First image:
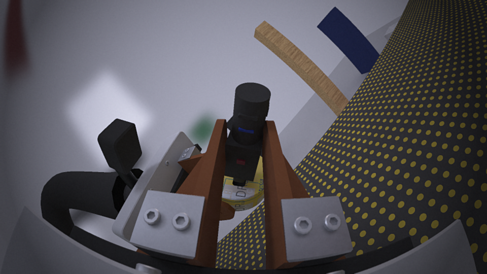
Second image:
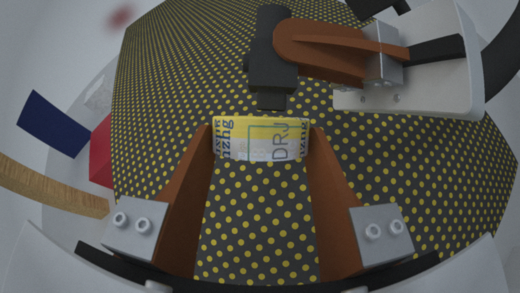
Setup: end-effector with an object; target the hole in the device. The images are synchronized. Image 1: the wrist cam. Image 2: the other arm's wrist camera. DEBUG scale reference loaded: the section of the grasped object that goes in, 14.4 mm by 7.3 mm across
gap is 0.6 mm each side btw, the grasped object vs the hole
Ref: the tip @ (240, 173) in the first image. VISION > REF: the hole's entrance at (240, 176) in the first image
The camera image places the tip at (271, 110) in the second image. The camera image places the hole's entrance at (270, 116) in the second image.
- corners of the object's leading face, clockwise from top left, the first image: (237, 164), (247, 166), (243, 183), (232, 181)
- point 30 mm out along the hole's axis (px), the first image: (240, 142)
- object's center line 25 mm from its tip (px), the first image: (244, 146)
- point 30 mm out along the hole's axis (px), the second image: (272, 58)
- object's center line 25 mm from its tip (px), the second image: (272, 62)
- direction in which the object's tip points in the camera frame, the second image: [-0.04, 1.00, 0.08]
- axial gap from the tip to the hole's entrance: 3 mm
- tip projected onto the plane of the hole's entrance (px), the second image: (270, 116)
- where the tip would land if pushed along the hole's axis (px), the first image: (240, 176)
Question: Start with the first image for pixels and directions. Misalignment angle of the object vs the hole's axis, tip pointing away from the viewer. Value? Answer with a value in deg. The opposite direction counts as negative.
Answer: 2
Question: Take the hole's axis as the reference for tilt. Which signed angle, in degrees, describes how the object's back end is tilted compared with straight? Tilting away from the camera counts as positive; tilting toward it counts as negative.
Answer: -2°
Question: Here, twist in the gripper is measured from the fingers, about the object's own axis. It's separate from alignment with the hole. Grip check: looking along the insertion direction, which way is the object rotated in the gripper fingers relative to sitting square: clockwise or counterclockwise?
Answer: Clockwise
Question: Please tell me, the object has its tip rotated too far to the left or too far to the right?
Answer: Too far to the left.
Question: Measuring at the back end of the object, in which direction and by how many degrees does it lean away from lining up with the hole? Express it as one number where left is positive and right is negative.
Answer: -5°
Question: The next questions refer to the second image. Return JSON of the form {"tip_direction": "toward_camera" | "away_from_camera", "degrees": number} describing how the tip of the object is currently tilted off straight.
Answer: {"tip_direction": "toward_camera", "degrees": 5}
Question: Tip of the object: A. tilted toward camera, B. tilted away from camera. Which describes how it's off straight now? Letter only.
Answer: A
